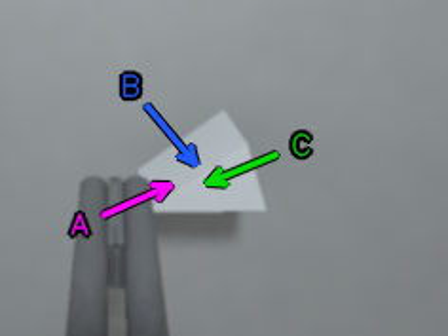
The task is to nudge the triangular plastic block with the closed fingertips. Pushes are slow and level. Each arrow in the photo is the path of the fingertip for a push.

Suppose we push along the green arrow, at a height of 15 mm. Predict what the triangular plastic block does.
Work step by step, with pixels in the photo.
The push goes from (275, 154) to (208, 182).
In the photo, it goes mostly left.
The center of mass is at (208, 167). Projected to the push's height, it's at (206, 163).
The push's line passes below the center of mass.
Pushing left, below the center of mass, turns it clockwise.
Answer: It slides, and turns clockwise by about 45° (seen from above).
